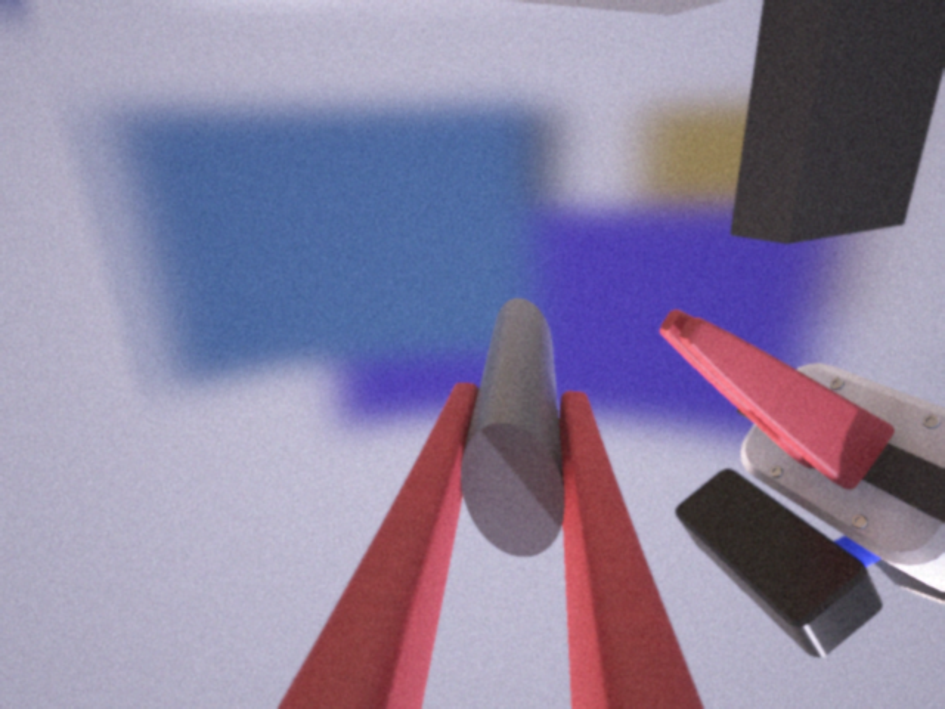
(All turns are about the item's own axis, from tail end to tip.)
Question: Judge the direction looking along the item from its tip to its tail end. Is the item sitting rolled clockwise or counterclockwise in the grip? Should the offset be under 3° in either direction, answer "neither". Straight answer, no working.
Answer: clockwise
